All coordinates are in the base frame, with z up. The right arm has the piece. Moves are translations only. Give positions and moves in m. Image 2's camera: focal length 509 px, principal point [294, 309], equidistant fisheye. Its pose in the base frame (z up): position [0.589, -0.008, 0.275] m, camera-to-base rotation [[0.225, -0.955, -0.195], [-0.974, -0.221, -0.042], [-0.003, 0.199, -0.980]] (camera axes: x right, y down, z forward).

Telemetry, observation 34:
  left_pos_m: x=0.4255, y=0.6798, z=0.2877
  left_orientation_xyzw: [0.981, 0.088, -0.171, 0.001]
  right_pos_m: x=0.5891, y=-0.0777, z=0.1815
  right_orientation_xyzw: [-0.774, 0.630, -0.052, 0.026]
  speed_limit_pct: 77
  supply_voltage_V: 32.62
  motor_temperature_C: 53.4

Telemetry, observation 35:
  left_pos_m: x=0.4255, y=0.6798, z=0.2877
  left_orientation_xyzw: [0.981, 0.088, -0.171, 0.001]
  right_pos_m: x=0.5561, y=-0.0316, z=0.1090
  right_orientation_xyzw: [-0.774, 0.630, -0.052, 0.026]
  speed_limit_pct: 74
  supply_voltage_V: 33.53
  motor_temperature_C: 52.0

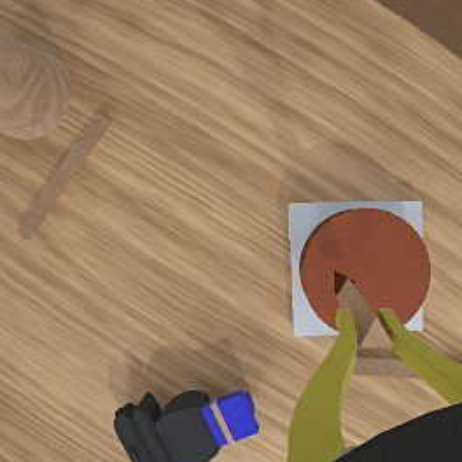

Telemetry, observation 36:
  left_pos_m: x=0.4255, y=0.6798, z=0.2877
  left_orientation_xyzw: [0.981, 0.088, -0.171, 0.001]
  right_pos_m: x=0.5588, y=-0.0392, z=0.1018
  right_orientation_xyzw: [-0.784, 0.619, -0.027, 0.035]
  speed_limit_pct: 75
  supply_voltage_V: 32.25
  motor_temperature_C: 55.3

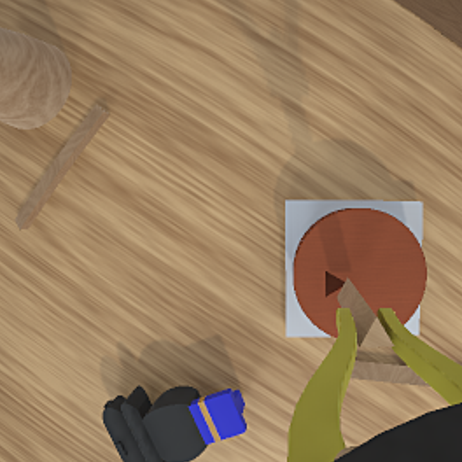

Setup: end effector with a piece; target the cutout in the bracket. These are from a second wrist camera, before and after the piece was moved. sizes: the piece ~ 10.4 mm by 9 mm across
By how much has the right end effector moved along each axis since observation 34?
x=-0.0303, y=0.0385, z=-0.0797
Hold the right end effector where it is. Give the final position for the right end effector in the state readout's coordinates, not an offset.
x=0.5588, y=-0.0392, z=0.1018
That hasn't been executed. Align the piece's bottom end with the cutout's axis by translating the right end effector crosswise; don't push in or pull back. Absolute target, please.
x=0.5589, y=-0.0331, z=0.1018
